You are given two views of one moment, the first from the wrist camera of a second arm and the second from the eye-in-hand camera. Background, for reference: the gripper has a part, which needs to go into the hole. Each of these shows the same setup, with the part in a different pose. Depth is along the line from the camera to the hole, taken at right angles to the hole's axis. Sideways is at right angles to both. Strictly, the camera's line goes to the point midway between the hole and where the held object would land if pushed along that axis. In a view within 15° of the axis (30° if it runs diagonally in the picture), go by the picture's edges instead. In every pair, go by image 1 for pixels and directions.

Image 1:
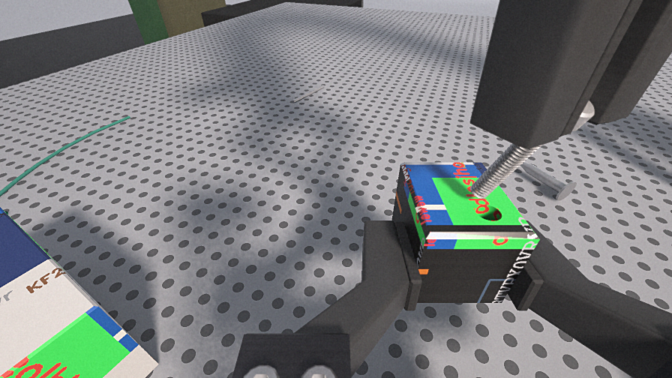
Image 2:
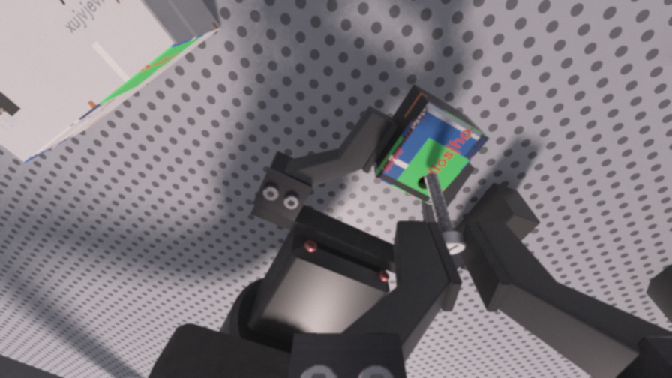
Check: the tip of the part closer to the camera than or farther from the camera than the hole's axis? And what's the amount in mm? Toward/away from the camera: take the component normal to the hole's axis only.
Farther, 2.3 mm
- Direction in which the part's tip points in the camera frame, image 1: [-0.20, 0.58, 0.79]

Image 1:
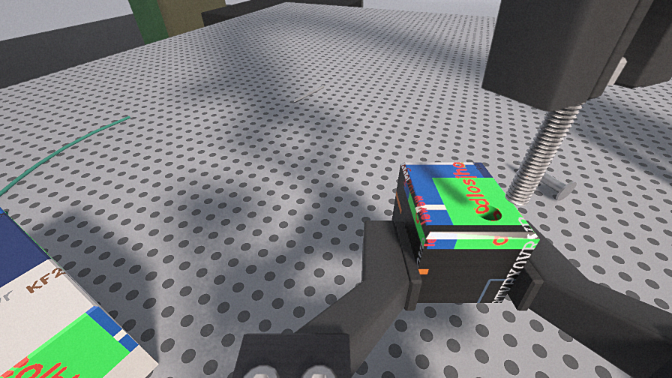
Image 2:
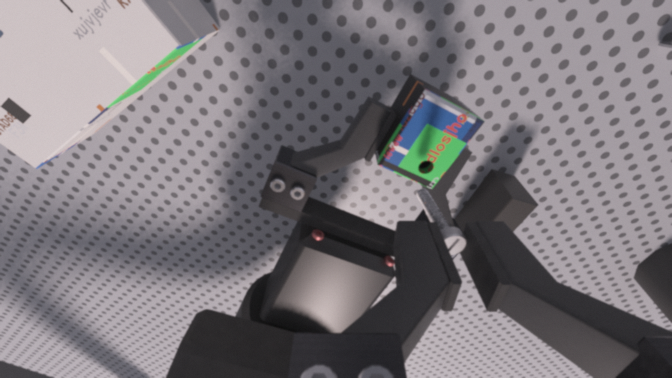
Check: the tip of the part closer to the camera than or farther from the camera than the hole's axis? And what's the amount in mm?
Closer, 4.6 mm
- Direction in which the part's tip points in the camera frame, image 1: [-0.08, 0.82, 0.57]

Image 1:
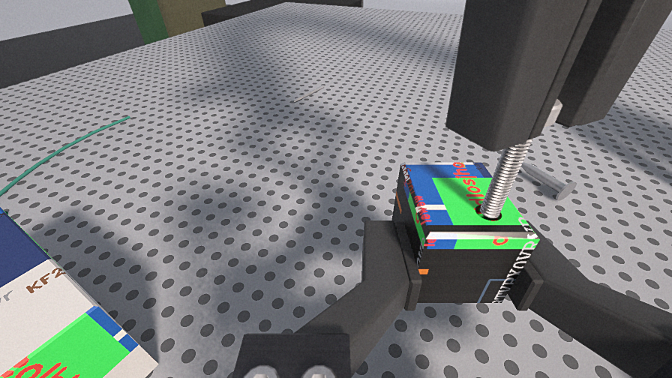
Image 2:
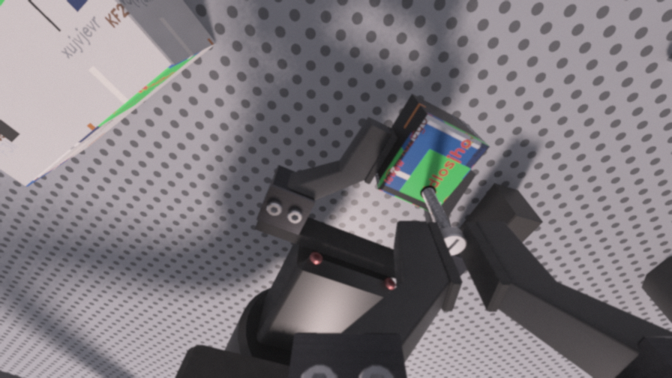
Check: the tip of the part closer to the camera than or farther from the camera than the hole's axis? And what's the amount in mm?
Closer, 0.1 mm
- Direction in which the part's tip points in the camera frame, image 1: [0.00, 0.80, 0.60]

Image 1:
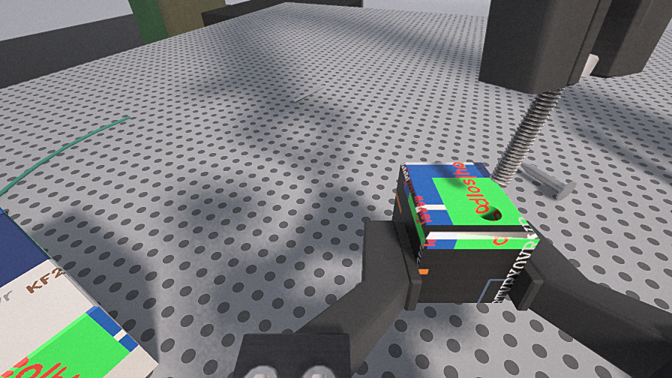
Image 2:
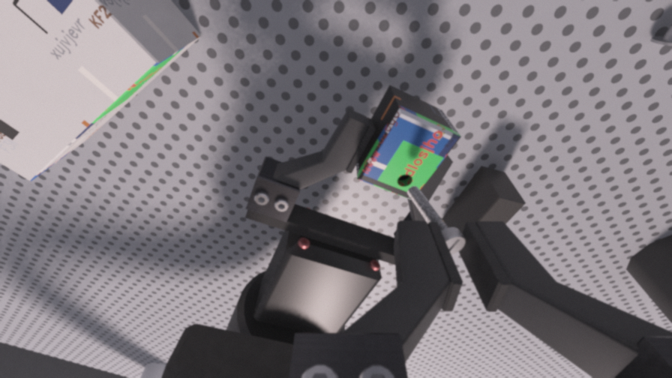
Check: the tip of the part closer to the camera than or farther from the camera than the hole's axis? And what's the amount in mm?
Farther, 1.6 mm
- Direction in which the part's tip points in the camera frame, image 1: [-0.21, 0.84, 0.51]

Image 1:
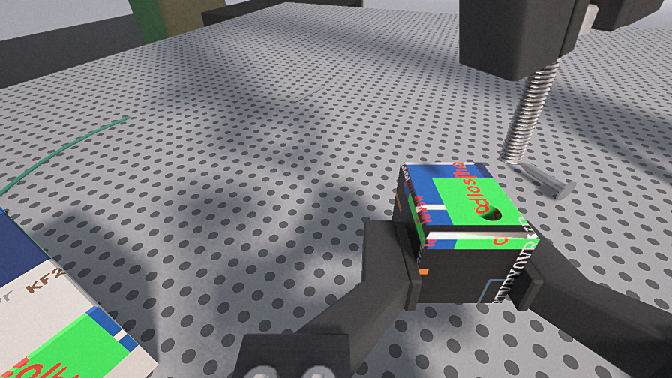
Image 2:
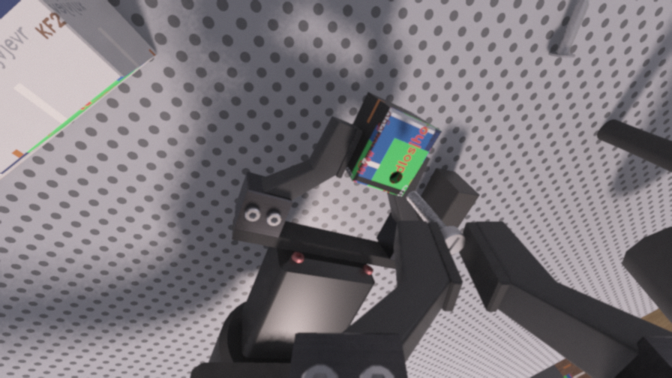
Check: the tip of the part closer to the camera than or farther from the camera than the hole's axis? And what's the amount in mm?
Farther, 0.1 mm
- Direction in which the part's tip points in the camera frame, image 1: [0.04, 0.80, 0.59]

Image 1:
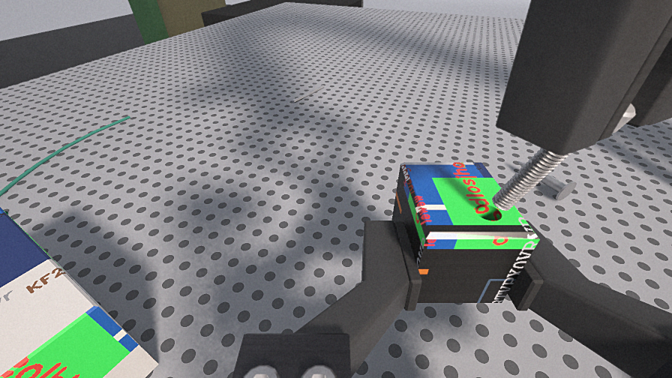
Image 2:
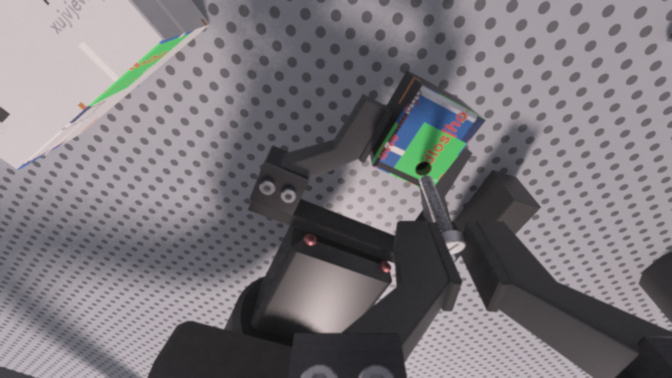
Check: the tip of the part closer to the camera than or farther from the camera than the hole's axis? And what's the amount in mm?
Closer, 0.8 mm
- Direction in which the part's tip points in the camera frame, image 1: [-0.20, 0.63, 0.75]
